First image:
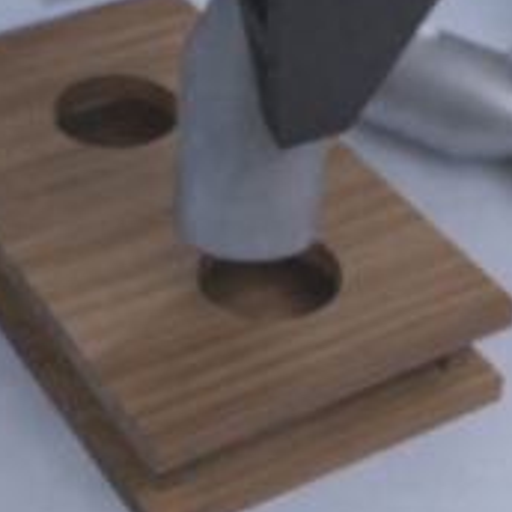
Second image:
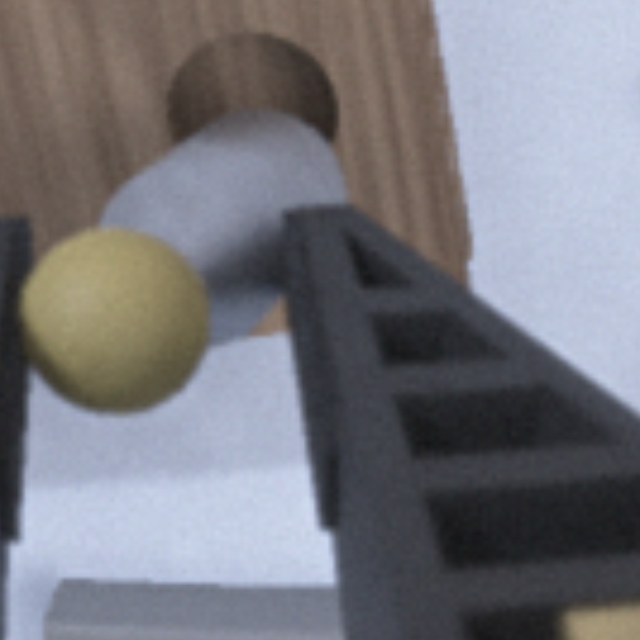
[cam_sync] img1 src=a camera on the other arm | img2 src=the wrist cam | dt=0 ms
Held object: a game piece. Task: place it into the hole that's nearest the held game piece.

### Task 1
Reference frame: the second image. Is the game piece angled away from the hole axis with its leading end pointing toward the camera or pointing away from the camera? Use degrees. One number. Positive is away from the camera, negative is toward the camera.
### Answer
3
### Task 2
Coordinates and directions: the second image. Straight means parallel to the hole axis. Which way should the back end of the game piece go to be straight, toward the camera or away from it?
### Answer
Away from the camera, by 3°.
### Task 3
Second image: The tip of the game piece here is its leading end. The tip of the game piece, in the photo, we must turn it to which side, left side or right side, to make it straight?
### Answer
left
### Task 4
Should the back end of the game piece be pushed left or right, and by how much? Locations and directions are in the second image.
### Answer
Right, 13°
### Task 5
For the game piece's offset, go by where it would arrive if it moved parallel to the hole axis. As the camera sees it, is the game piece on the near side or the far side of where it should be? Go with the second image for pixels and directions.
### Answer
the far side
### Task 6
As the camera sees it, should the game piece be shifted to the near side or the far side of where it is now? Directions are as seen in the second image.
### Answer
the near side
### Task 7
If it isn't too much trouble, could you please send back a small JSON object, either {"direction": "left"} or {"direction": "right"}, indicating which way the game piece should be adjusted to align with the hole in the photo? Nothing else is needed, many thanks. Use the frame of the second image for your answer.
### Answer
{"direction": "left"}
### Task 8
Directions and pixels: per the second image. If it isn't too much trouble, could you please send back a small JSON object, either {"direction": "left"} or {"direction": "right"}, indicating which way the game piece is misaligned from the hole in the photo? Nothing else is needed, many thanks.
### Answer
{"direction": "right"}
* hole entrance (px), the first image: [269, 273]
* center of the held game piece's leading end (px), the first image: [244, 231]
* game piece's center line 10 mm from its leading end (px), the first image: [250, 136]
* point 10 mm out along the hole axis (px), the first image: [272, 195]
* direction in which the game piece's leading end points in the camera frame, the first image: [-0.06, 0.90, 0.43]
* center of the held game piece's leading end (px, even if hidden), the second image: [264, 189]
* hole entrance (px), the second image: [252, 113]
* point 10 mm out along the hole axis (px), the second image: [237, 158]
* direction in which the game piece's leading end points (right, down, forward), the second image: [0.31, -0.14, 0.94]
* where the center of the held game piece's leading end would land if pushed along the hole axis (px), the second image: [275, 153]
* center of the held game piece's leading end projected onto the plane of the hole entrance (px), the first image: [242, 292]
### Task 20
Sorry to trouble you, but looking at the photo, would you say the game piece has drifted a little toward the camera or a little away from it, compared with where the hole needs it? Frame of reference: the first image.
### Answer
toward
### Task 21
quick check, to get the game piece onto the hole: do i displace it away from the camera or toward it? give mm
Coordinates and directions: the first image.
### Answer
away from the camera, 3.2 mm
